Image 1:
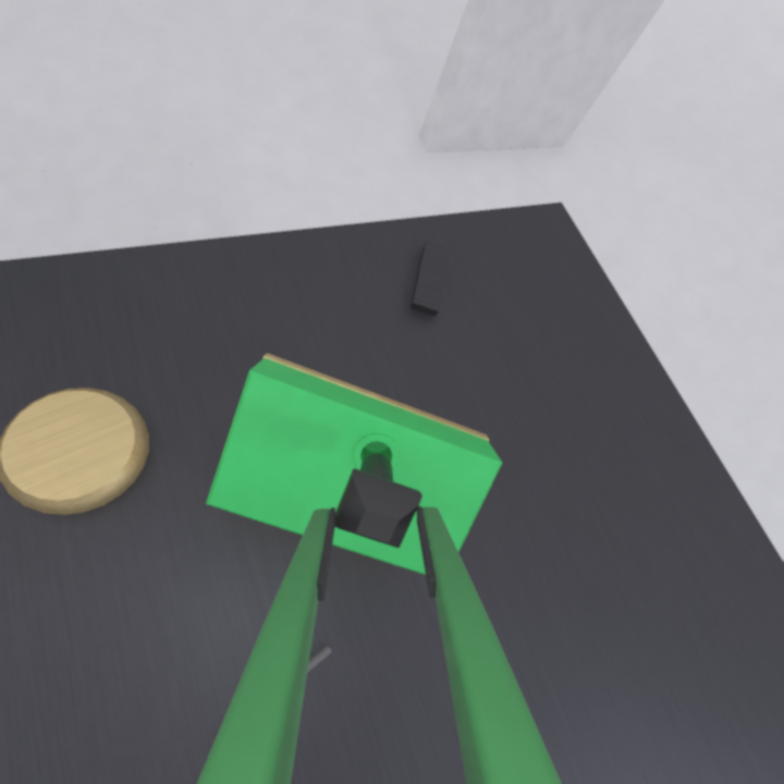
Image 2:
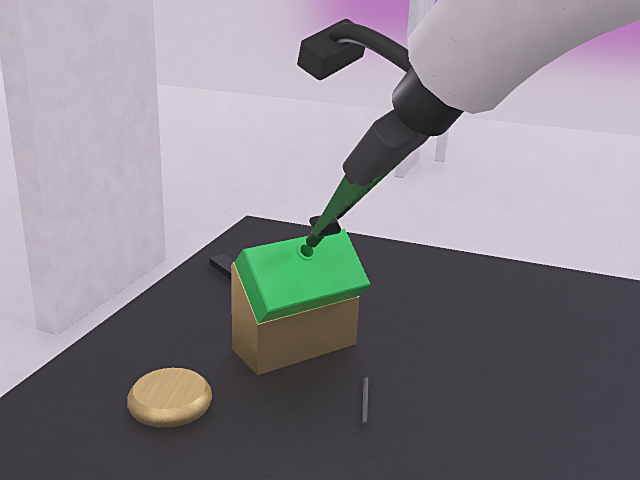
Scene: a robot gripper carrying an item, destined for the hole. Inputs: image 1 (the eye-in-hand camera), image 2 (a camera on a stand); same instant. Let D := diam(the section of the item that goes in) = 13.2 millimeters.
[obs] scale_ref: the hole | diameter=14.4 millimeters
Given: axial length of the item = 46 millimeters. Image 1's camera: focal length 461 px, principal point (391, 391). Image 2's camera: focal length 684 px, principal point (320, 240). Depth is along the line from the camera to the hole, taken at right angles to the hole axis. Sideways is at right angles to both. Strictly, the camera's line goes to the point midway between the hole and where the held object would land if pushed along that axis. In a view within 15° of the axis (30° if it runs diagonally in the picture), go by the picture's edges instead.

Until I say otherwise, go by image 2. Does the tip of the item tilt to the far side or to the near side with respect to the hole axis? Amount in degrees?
0°

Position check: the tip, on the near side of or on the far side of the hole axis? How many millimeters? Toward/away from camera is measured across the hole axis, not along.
Far side, 0.3 mm

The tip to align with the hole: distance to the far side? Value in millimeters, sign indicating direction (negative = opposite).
-0.3

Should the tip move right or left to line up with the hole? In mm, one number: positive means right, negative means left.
+1.7
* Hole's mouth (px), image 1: (376, 456)
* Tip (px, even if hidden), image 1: (376, 467)
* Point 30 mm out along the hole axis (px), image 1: (376, 486)
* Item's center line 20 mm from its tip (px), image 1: (376, 489)
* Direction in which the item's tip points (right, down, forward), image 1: [-0.04, -0.26, 0.97]
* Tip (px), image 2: (311, 242)
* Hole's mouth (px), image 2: (306, 250)
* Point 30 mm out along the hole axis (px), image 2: (318, 236)
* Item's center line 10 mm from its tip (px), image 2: (315, 237)
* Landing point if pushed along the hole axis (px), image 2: (305, 249)
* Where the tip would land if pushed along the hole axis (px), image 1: (376, 452)
